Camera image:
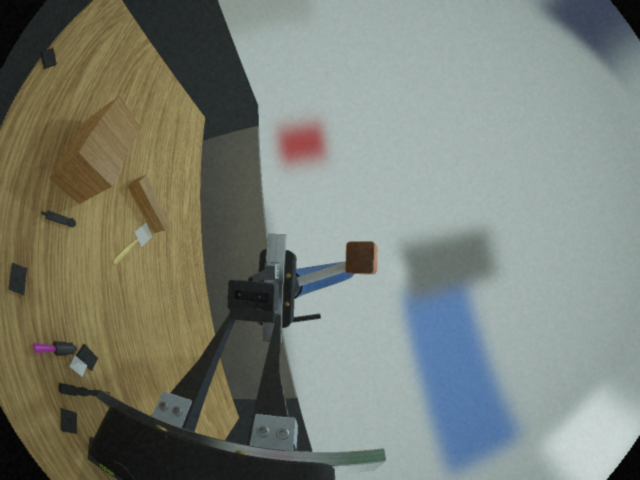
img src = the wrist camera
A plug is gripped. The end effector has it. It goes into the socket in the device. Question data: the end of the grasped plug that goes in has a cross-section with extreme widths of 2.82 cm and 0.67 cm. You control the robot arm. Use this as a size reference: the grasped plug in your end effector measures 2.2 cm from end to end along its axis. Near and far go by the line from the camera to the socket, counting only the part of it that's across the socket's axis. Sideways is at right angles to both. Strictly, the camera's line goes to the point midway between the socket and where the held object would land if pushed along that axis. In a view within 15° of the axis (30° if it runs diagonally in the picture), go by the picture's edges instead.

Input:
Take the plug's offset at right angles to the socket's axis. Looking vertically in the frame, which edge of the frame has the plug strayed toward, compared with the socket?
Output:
The bottom edge

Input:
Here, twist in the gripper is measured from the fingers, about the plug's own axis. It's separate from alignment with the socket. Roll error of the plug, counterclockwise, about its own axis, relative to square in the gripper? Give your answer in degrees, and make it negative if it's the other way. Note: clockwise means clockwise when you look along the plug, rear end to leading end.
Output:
-1

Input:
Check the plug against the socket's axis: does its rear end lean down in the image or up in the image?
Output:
Up

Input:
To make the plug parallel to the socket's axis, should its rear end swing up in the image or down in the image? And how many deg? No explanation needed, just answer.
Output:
15 deg down

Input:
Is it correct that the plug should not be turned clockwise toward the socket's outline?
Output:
No

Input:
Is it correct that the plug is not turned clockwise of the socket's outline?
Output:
Yes

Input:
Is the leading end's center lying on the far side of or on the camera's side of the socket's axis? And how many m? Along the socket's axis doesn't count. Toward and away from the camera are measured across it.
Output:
0.0045 m to the camera's side
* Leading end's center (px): (262, 318)
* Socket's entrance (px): (251, 296)
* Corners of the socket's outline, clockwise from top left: (234, 289), (269, 293), (269, 302), (233, 298)
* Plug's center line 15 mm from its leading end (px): (254, 316)
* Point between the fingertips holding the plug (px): (256, 315)
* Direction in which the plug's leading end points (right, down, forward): [0.06, 0.40, 0.91]
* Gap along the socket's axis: 0.0124 m
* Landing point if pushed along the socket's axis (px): (266, 315)
